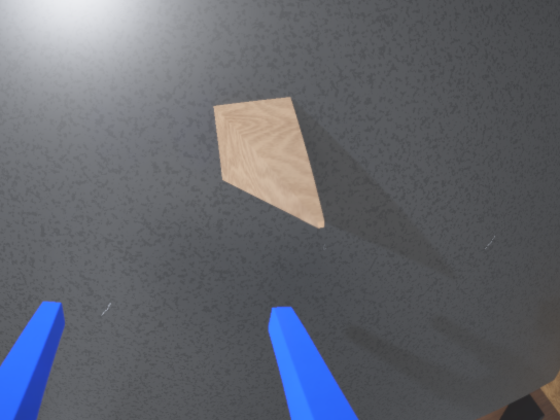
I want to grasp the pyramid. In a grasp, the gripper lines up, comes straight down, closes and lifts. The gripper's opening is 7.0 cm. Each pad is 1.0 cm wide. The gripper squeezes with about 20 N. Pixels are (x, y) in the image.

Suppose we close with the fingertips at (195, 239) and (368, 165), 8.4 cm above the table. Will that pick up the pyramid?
Yes.
